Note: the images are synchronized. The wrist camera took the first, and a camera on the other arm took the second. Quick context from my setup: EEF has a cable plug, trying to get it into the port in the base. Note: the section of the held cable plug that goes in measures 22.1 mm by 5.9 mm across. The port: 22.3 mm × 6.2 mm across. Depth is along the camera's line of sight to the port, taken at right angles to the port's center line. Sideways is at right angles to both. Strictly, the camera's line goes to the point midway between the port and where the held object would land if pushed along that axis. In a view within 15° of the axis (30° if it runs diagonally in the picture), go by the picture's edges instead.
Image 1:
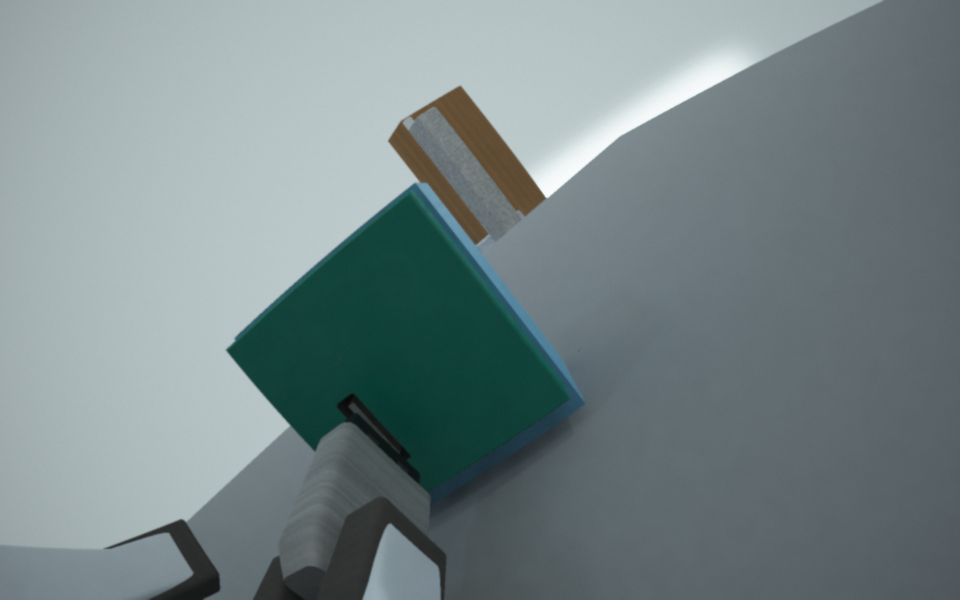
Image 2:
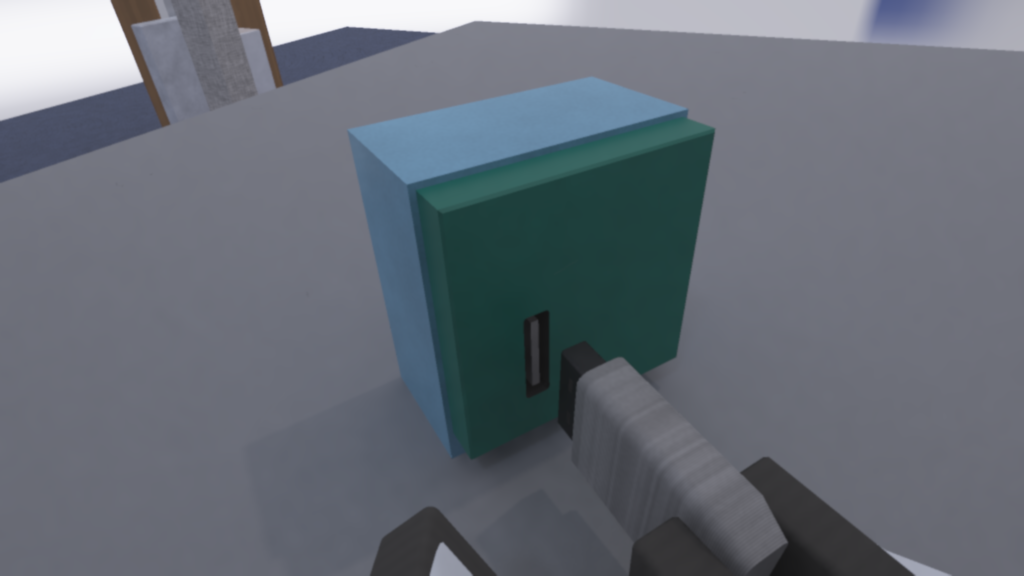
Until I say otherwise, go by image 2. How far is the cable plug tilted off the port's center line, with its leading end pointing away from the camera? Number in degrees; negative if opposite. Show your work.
Leading end at (570, 383)
30 mm back along its center line: (674, 502)
If it were straight, that would be at (677, 493)
The difference has a component of 3.6 px away from the camera
At about 2.33 px/mm, that's 3.6 / 2.33 = 1.5 mm
Its tail end leans asin(1.5 / 30) = 3° that way, so its leading end points towards the camera
Answer: -3
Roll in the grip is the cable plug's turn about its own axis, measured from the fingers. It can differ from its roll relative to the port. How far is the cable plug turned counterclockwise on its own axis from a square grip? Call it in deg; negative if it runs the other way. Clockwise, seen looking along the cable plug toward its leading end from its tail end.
1
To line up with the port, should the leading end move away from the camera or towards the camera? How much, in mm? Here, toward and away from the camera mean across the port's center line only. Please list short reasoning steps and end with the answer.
Image 2: leading end at (570, 383), port at (537, 356)
Image 1: leading end at (380, 450), port at (373, 431)
Let g be the gap along the axis, d the offset away from image 2's camera, and s the offset to the right in image 2
s ≈ 1.1 mm
In image 2 it looks 8.6 mm out along the axis: 0.78 g + 0.63 d = 8.6
In image 1 it looks 3.0 mm across the axis (right is positive): 1.0 d = 3.0
Solving: g = 8.6 mm, d = 3.0 mm
Answer: 3.0 mm towards
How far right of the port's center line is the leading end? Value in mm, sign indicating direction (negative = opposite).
1.1
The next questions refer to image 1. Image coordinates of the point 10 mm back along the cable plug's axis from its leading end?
(375, 476)
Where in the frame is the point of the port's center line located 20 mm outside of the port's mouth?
(357, 476)
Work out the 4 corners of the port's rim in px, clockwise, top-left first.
(335, 405), (352, 392), (412, 456), (394, 468)
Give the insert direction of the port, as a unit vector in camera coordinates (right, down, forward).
[-0.03, -0.22, 0.98]
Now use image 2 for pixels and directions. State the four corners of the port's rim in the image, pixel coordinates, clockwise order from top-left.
(523, 319), (549, 308), (549, 388), (526, 399)
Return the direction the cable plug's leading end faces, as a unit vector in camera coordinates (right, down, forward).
[-0.50, -0.54, 0.68]
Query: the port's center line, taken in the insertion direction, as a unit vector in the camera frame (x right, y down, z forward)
[-0.51, -0.48, 0.72]
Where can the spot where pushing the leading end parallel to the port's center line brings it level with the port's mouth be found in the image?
(547, 359)
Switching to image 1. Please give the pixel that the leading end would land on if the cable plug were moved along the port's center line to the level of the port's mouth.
(386, 432)
